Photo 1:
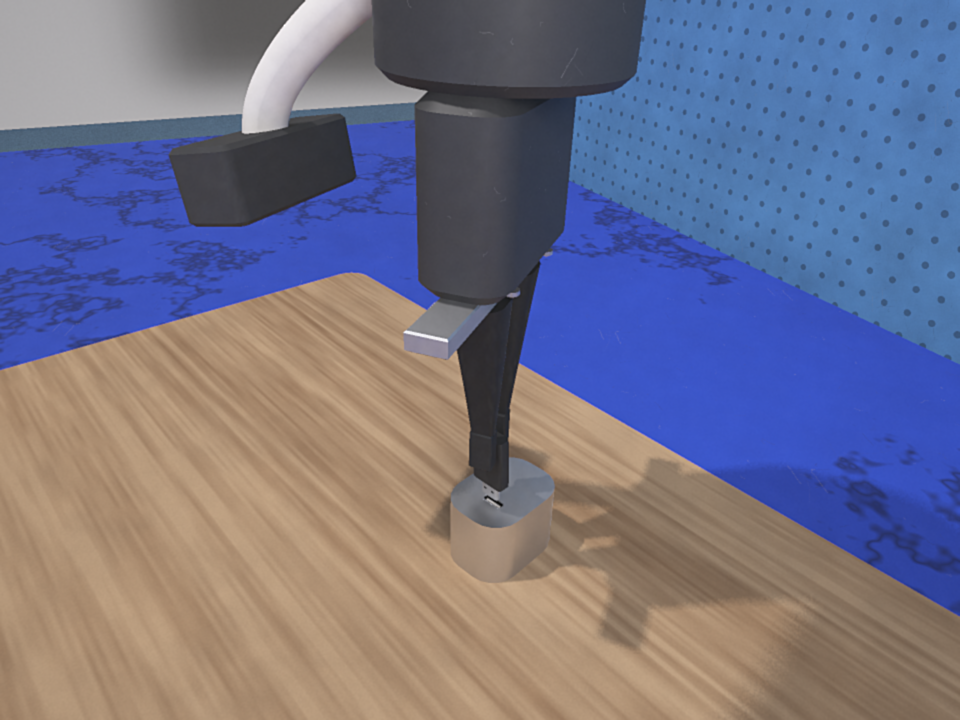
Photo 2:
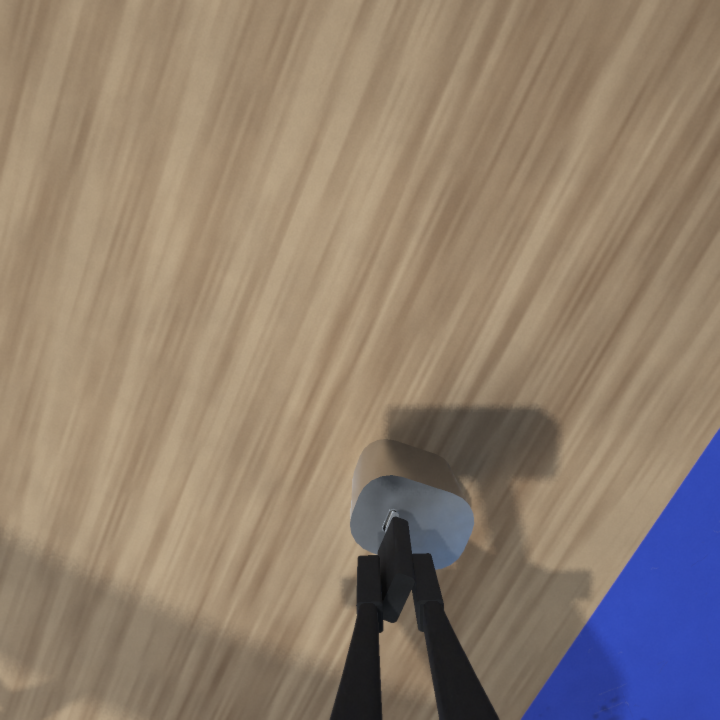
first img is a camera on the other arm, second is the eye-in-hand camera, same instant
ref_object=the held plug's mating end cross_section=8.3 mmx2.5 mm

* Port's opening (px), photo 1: x=493, y=501
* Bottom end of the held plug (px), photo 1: x=491, y=494
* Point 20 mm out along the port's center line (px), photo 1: x=495, y=459
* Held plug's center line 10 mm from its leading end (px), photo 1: x=491, y=474
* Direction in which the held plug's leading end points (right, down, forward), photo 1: [0.01, 0.84, 0.54]
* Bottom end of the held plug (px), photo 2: x=392, y=522
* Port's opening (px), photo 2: x=390, y=521
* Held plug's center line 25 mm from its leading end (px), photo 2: x=395, y=584
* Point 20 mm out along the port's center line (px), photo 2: x=395, y=567
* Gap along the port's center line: 2.5 mm
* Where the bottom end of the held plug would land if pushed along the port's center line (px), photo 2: x=391, y=517
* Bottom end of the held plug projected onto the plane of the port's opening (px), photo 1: x=490, y=499
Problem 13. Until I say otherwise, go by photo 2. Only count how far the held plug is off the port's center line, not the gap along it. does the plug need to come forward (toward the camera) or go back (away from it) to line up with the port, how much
back, 1.2 mm
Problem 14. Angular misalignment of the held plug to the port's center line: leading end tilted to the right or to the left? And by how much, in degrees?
Right, 3 degrees
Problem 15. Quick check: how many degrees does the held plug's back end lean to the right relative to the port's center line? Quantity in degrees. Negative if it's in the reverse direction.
-3
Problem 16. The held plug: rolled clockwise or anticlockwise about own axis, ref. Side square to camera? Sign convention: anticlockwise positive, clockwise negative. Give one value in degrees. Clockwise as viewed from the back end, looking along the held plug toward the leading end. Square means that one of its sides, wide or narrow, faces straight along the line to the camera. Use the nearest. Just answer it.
-24
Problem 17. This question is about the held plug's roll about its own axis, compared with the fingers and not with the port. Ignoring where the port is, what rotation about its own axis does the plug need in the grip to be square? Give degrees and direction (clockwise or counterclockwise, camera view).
24° counterclockwise
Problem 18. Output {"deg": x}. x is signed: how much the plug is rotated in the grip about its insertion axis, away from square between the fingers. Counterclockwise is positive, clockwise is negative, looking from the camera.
{"deg": -24}
